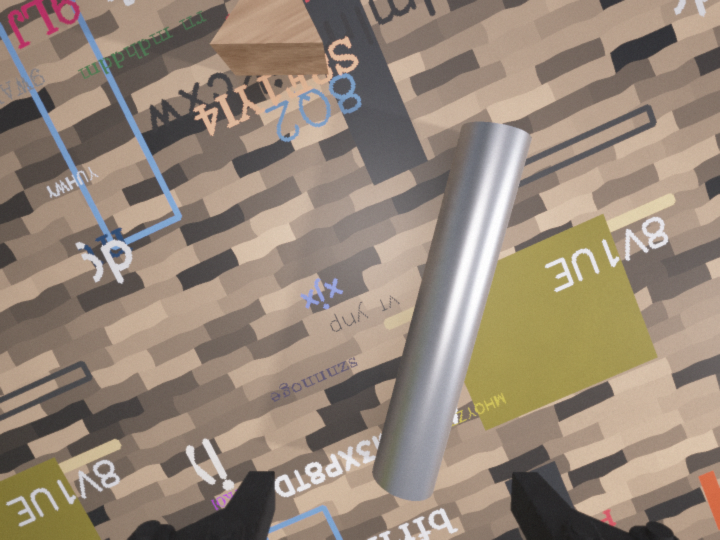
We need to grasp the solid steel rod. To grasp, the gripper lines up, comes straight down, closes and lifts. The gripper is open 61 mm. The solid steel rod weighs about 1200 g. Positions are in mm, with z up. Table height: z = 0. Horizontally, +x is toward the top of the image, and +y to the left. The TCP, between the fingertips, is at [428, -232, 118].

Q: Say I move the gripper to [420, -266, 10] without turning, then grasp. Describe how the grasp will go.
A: It swings in the fingers, since they grip too far from its center of mass.

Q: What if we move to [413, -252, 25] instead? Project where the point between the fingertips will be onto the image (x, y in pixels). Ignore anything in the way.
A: [418, 396]

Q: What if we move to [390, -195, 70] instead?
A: [286, 502]

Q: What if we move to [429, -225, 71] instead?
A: [365, 408]

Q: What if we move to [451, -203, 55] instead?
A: [309, 338]

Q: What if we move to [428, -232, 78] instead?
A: [383, 418]

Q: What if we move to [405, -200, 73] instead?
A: [297, 471]
